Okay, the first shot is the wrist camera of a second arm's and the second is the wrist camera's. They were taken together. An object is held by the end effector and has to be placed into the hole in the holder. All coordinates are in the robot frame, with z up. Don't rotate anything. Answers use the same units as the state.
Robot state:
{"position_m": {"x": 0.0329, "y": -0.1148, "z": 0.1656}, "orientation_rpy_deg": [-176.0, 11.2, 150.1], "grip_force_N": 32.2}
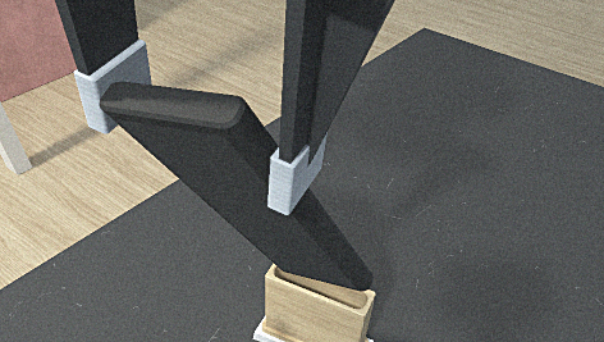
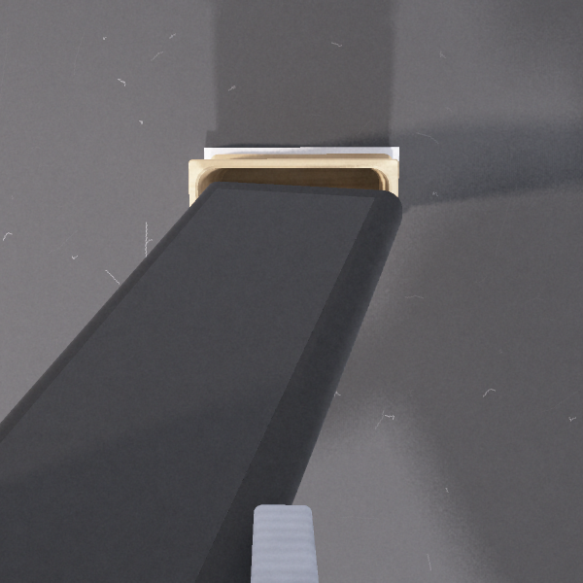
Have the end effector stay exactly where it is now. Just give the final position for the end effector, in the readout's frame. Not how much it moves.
{"x": 0.0329, "y": -0.1148, "z": 0.1656}
